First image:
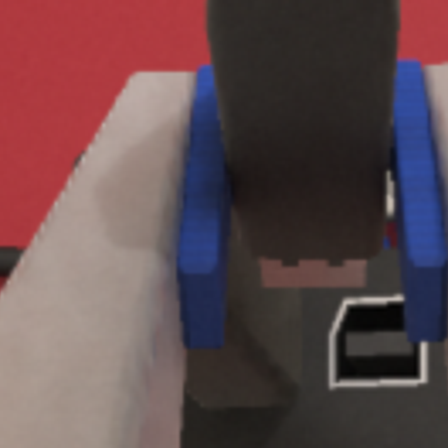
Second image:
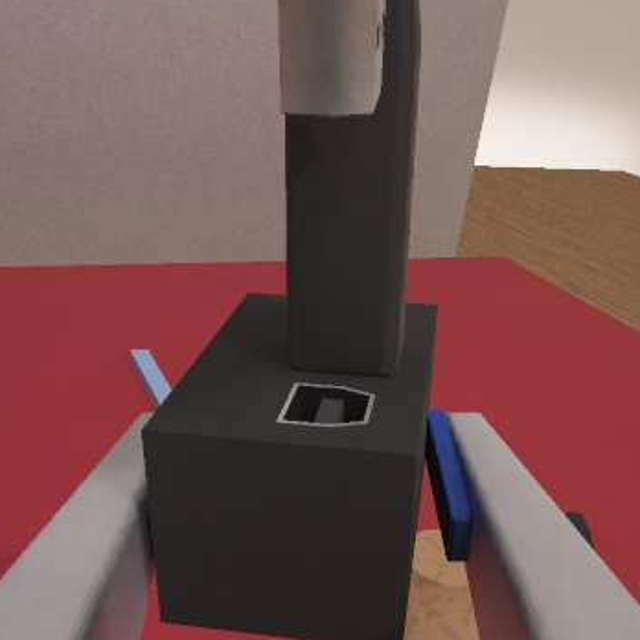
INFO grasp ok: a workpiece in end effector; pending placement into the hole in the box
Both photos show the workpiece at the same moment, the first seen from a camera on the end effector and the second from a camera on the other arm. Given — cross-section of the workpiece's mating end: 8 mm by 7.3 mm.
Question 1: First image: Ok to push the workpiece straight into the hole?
Not yet. Tilt the workpiece's tail end 12° to the left, pivoting on its tip. Then guide it straight in.
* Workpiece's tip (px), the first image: (314, 244)
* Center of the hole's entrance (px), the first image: (377, 341)
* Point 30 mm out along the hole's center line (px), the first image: (309, 235)
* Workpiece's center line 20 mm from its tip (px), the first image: (310, 137)
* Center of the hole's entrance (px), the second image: (328, 405)
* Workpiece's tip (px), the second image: (333, 101)
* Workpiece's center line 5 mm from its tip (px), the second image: (334, 37)
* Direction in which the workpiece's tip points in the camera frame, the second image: [0.00, 0.76, 0.65]
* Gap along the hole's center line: 2.80 cm
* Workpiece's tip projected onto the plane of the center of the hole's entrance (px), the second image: (327, 405)
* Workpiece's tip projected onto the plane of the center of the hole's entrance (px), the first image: (377, 341)
